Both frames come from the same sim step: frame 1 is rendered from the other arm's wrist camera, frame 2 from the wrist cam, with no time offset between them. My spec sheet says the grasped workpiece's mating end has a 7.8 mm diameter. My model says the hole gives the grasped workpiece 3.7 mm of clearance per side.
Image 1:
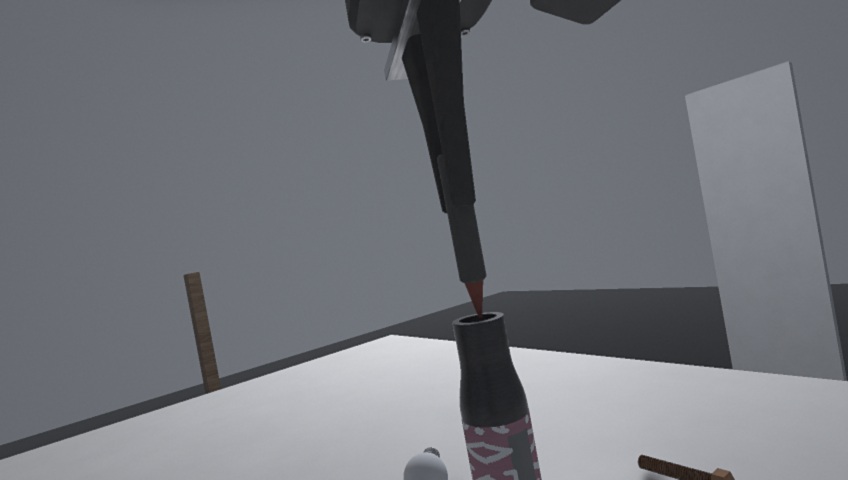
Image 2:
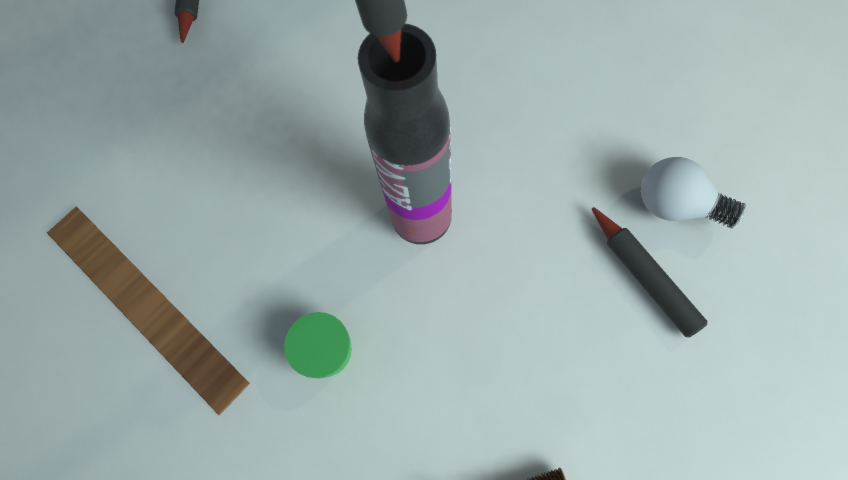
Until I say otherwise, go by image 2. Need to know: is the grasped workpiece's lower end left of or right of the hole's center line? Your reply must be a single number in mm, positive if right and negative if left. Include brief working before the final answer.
Leading end at [396, 59], hole at [396, 56]
Gap along the axis ≈ 0.2 mm
Pushed straight in, it lands at [396, 59]
Its miss has a component of 1.1 px left
Scale that way ≈ 3.84 px/mm
Offset = 1.1 / 3.84 = 0.3 mm
So: -0.3
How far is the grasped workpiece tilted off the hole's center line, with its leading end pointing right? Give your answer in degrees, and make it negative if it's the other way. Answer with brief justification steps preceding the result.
Leading end at [396, 59]
10 mm back along its center line: [389, 34]
If it were straight, that would be at [392, 35]
The difference has a component of 3.0 px left
At about 4.09 px/mm, that's 3.0 / 4.09 = 0.7 mm
Its tail end leans asin(0.7 / 10) = 4° that way, so its leading end points right
So: 4
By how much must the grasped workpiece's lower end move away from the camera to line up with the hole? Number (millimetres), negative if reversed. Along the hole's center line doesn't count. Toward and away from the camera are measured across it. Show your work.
Image 2: leading end at [396, 59], hole at [396, 56]
Image 1: leading end at [480, 317], hole at [477, 318]
Let g be the gap along the axis, d the offset away from image 2's camera, and s the offset to the right in image 2
s ≈ -0.3 mm
In image 2 it looks -0.8 mm out along the axis: 0.57 g + 0.82 d = -0.8
In image 1 it looks 0.3 mm out along the axis: 0.98 g - 0.1 d + 0.15 s = 0.3
Solving: g = 0.2 mm, d = -1.1 mm
So: 1.1
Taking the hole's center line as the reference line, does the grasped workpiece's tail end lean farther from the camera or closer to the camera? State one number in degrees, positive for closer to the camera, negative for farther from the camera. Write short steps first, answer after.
Leading end at [396, 59]
10 mm back along its center line: [389, 34]
If it were straight, that would be at [392, 35]
The difference has a component of 1.7 px farther from the camera
At about 3.45 px/mm, that's 1.7 / 3.45 = 0.5 mm
Its tail end leans asin(0.5 / 10) = 3° that way, so its leading end points closer to the camera
So: -3
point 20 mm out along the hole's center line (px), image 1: [468, 268]
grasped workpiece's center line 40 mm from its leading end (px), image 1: [462, 218]
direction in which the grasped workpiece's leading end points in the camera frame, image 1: [0.19, 0.98, 0.10]
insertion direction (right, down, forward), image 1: [0.18, 0.98, 0.01]
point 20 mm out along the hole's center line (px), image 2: [388, 4]
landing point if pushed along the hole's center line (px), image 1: [480, 317]
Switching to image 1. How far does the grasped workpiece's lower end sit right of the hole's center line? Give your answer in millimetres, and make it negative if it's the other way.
1.1
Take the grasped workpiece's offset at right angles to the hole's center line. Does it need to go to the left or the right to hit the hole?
left
